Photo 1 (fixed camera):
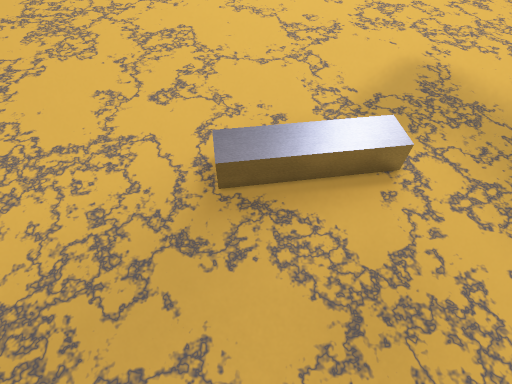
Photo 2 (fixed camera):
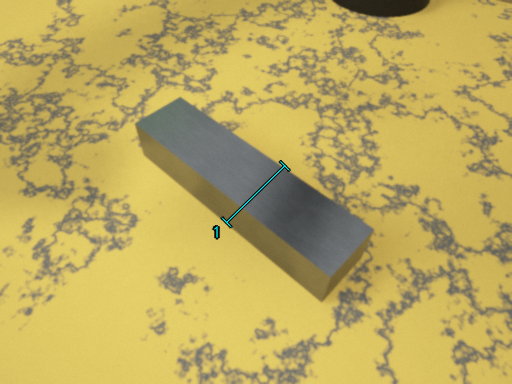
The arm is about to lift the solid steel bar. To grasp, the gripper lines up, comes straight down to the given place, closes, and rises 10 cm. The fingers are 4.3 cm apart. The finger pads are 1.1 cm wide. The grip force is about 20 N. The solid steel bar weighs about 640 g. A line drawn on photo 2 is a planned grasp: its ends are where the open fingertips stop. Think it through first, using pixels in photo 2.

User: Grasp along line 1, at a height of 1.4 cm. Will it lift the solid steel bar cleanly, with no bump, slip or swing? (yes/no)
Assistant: Open fingertips: (226, 222) and (284, 165)
Way in: clear.
The fingers overlap it by 0.9 cm from their tips.
Width at the pads: 2.9 cm
Once gripped, the pads press on it head-on.
Weight: about 640 g
Center of mass: (242, 186), 0.9 cm horizontally from the middle of where it's gripped
The pads can hold that.
Answer: yes
